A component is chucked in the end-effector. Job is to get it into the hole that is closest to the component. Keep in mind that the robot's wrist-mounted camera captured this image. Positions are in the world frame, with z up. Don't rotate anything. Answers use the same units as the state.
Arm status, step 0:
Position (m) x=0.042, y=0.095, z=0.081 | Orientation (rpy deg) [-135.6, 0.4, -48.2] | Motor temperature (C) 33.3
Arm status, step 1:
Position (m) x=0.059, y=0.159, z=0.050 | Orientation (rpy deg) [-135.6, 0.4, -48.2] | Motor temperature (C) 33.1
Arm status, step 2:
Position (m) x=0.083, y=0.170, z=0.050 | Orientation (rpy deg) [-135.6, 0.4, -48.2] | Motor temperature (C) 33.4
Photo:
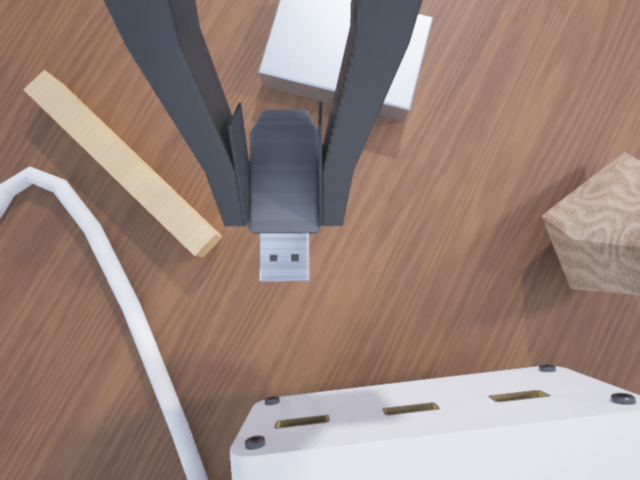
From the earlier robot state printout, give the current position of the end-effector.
x=0.083, y=0.170, z=0.050
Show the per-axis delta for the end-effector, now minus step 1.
x=0.024, y=0.011, z=0.000
